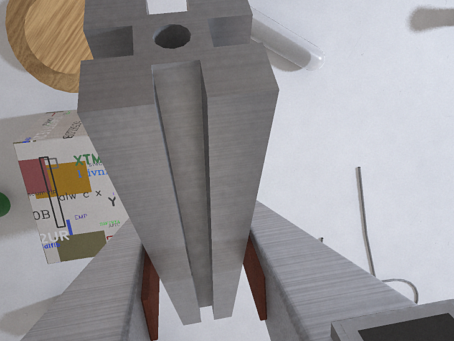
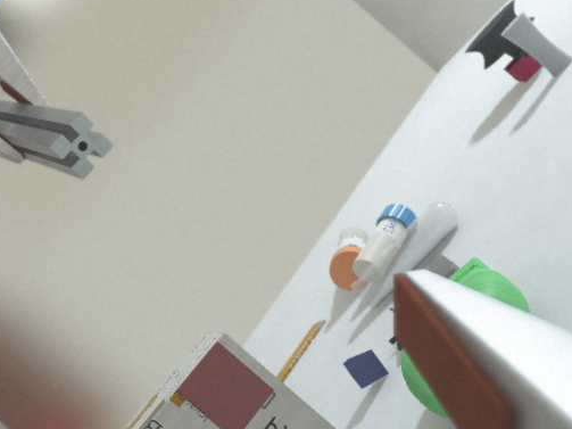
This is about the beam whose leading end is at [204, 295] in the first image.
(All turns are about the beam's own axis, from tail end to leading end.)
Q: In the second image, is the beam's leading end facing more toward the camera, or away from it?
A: toward
